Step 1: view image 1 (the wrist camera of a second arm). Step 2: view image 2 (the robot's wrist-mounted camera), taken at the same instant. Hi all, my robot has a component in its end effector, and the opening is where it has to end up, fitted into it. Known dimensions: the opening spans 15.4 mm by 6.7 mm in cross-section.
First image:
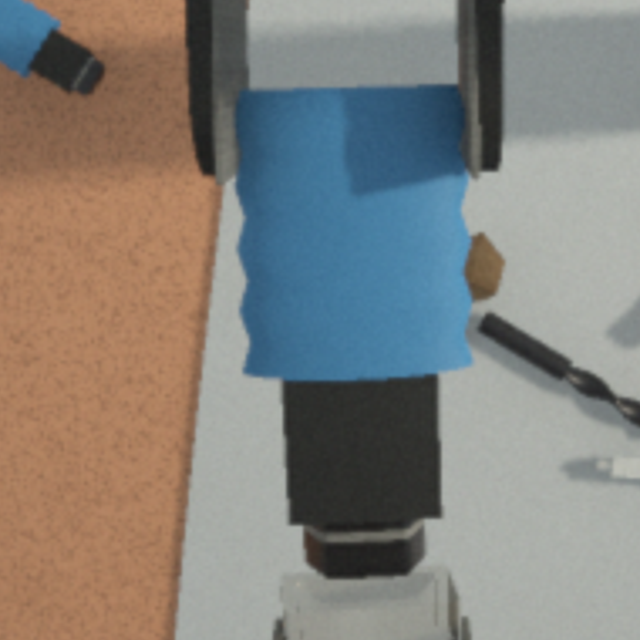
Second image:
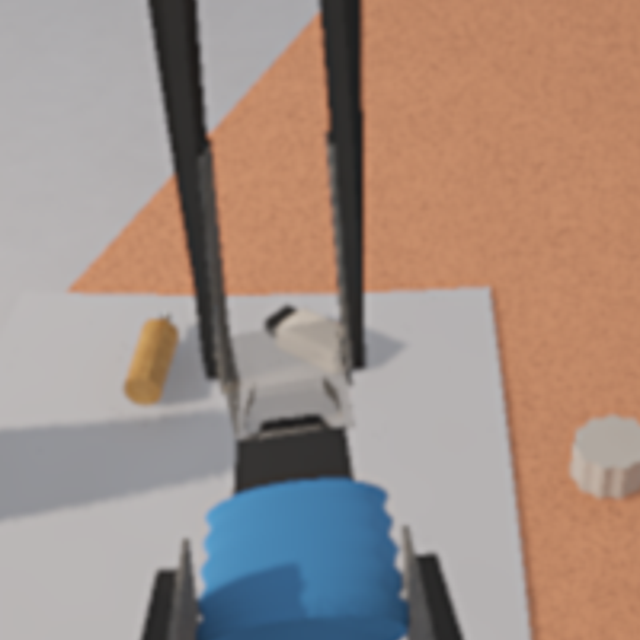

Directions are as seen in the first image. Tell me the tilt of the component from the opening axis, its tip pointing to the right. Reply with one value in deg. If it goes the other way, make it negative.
0

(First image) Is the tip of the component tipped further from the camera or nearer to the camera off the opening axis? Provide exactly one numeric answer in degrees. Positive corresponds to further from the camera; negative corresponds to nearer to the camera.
0

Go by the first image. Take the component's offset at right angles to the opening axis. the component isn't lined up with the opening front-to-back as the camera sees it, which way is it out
back, away from the camera

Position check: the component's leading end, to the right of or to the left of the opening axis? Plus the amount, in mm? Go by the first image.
Left, 0.1 mm

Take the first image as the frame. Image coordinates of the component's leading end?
(366,569)

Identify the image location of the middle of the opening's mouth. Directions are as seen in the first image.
(368,588)

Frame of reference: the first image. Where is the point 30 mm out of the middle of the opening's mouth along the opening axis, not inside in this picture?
(357,332)

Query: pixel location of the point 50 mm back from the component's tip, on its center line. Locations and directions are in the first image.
(350,132)

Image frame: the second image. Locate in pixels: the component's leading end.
(293,429)

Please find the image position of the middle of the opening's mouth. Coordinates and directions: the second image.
(290,410)

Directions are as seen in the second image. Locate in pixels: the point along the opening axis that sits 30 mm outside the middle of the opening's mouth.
(294,509)

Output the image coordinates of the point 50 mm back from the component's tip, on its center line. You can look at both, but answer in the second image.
(302,620)

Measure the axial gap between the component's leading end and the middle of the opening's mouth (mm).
1.1 mm

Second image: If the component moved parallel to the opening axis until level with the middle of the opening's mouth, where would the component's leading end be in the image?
(293,426)

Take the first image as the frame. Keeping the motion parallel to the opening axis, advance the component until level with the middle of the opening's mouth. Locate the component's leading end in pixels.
(367,577)
